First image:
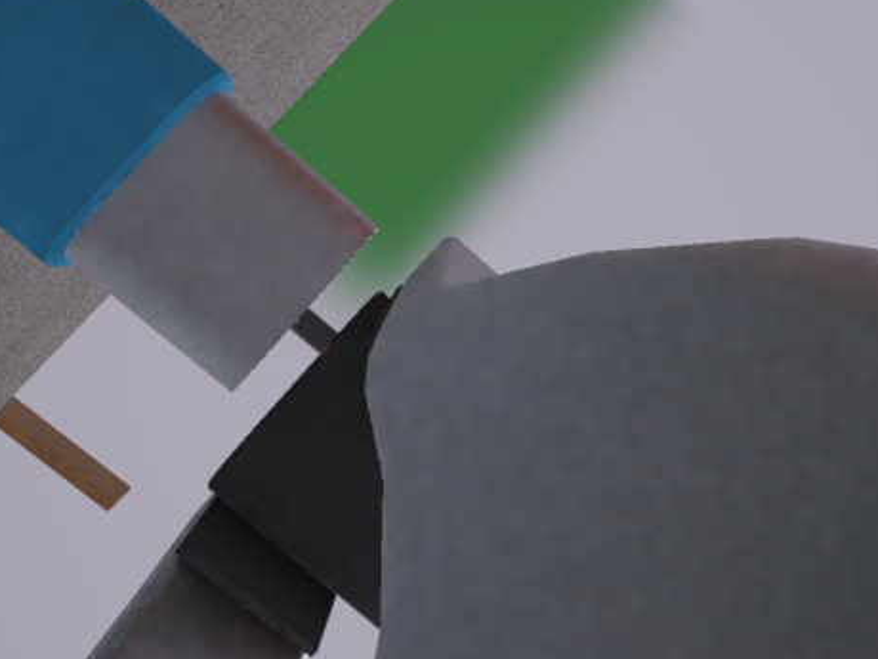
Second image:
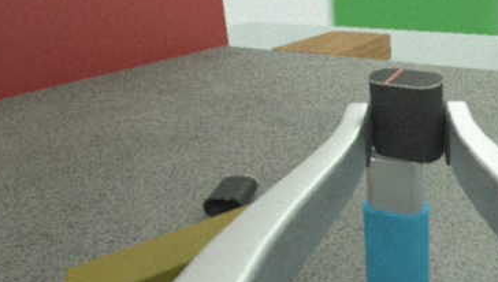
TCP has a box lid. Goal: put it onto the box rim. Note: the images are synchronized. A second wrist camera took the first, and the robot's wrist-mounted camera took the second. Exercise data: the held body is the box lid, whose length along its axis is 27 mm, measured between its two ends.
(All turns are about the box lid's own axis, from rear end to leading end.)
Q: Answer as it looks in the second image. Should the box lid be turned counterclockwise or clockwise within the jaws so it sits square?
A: Counterclockwise

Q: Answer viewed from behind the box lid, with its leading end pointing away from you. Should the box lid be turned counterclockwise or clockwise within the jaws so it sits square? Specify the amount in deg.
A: Counterclockwise, 22.5°
